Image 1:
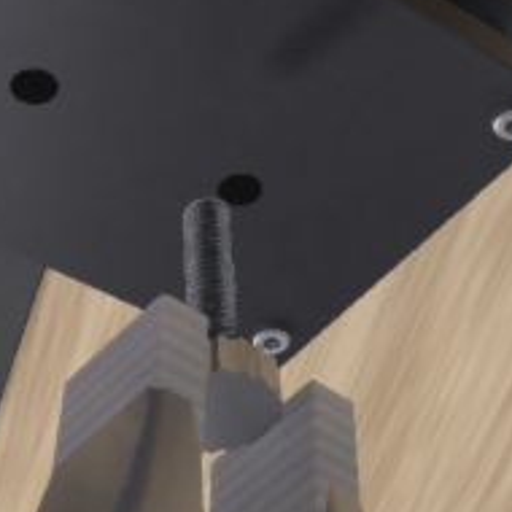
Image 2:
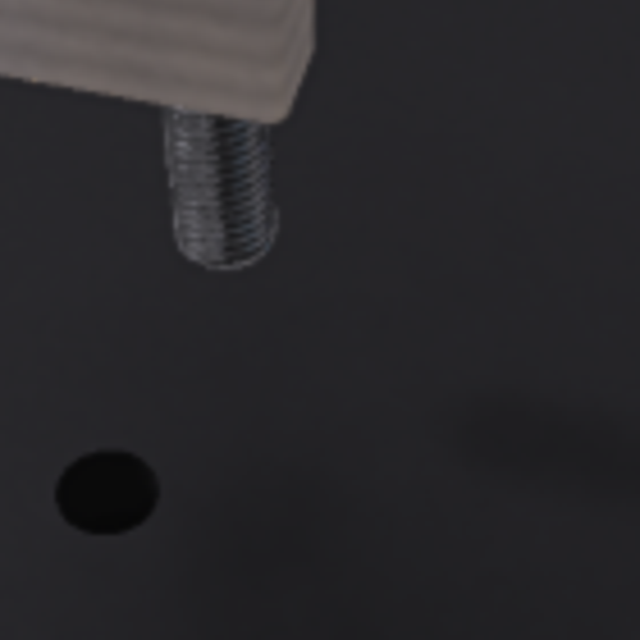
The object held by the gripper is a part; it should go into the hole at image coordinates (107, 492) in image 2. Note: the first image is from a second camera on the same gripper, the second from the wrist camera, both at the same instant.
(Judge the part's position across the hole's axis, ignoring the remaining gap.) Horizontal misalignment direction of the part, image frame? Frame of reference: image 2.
right

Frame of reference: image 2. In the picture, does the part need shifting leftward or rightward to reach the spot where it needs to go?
It needs shifting leftward.

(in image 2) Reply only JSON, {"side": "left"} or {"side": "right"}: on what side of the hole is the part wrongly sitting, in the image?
{"side": "right"}

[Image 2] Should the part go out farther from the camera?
No
